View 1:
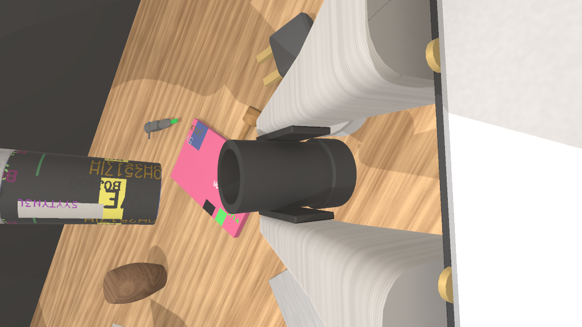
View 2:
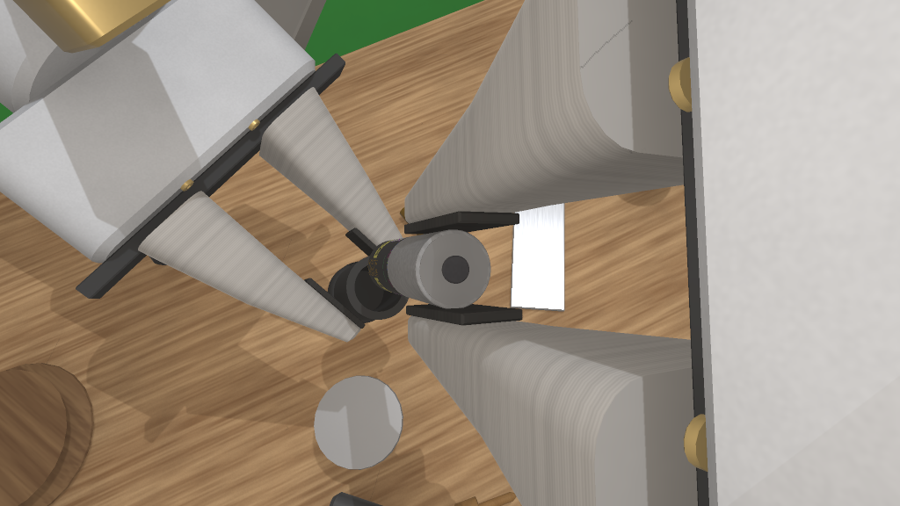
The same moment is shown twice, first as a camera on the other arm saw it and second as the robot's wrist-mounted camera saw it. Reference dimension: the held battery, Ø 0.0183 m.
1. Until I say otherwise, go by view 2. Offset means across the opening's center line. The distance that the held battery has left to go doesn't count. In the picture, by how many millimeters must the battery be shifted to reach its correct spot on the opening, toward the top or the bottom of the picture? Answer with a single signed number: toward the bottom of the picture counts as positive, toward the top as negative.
+5.8 mm
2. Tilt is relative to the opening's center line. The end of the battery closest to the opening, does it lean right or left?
It leans right.
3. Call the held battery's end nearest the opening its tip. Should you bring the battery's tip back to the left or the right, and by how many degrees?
The left, 2°
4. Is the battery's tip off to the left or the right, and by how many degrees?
The right, 2°
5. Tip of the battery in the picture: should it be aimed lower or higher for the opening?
lower
